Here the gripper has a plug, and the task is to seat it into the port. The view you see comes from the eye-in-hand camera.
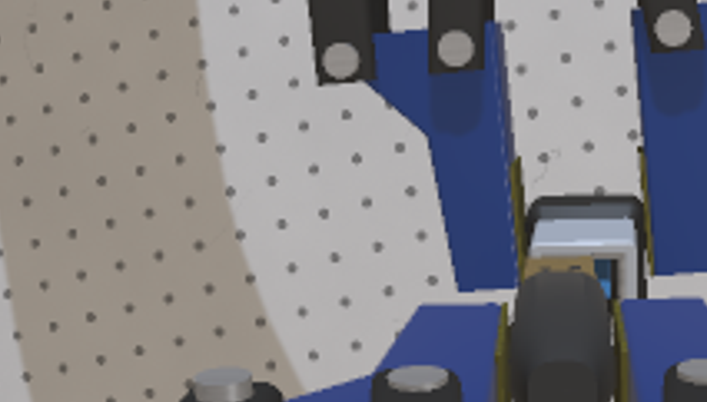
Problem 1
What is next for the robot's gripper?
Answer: Tilt the plug's back end 2.4° left, pivoting on its tip. Shift the plug 3.0 mm right and 1.2 mm farther from the camera. Then slide it straight in.
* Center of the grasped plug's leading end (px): (560, 286)
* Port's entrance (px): (584, 291)
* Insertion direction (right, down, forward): [0.09, -0.18, 0.98]
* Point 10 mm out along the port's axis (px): (582, 314)
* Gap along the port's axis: 2.9 mm
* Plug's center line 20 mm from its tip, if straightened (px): (553, 335)
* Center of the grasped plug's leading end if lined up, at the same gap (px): (583, 297)
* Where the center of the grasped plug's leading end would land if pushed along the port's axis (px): (560, 279)
